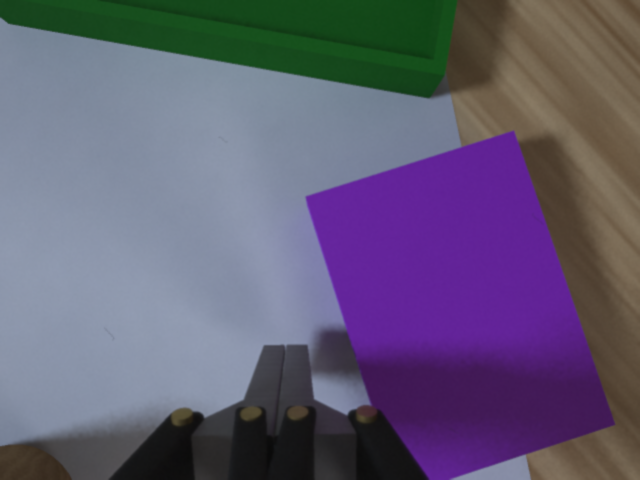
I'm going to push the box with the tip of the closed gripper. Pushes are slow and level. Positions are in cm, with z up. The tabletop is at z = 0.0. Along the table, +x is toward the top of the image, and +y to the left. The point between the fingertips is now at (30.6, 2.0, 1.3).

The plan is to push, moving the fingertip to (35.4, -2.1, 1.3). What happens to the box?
It slides, and turns clockwise by about 40° (seen from above).
